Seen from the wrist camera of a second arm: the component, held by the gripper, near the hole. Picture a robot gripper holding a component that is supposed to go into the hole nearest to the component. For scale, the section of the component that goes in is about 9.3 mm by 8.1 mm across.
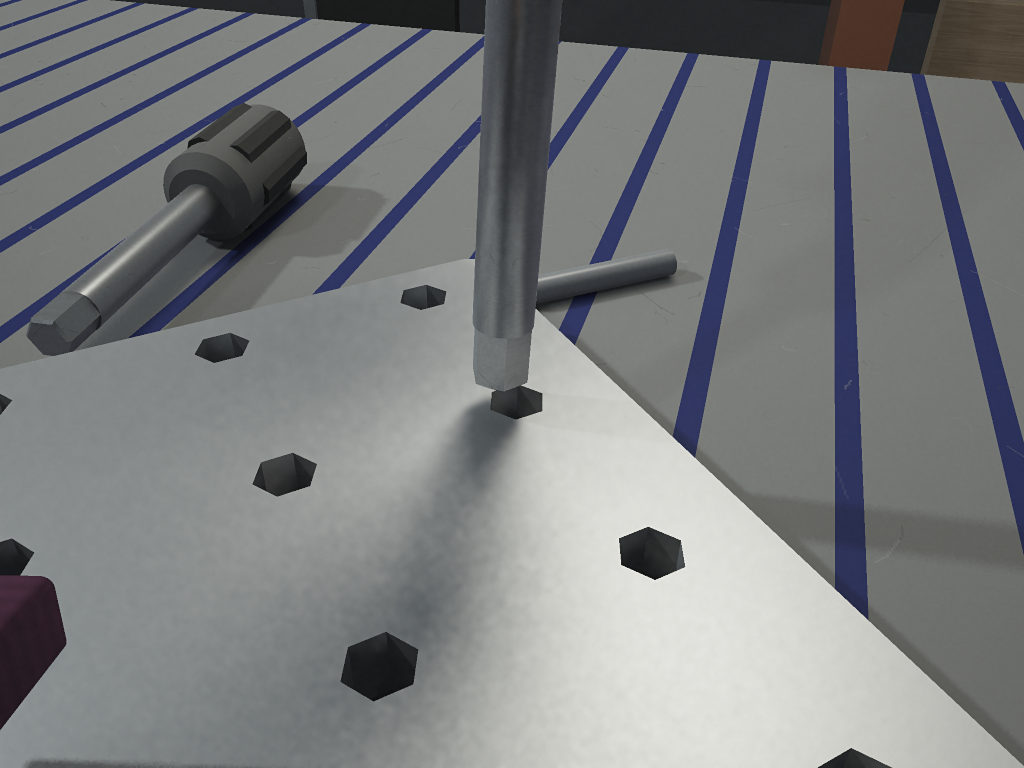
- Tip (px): (499, 377)
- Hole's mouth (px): (516, 401)
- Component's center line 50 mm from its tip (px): (521, 47)
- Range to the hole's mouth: 14.4 cm
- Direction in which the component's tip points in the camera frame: [-0.06, 0.83, 0.56]
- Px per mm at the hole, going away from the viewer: 3.7
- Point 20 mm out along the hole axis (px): (518, 293)
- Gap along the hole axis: 5.1 mm
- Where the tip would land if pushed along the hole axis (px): (499, 403)
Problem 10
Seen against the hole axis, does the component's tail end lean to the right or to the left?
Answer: Right
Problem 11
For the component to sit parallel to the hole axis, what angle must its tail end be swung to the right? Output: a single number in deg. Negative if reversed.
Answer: -3
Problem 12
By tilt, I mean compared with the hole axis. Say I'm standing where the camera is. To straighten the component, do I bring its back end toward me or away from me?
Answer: Toward
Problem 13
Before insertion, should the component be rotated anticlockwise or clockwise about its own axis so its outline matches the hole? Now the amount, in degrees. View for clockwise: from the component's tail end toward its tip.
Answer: Clockwise, 9°
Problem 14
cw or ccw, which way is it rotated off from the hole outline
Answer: ccw
